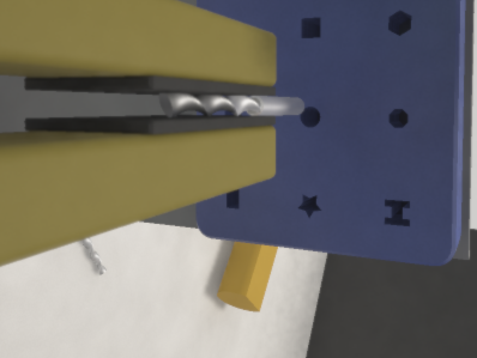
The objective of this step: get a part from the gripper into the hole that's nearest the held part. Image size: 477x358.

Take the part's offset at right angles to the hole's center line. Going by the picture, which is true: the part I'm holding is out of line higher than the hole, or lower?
higher
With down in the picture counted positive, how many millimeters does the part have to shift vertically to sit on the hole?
3.3 mm
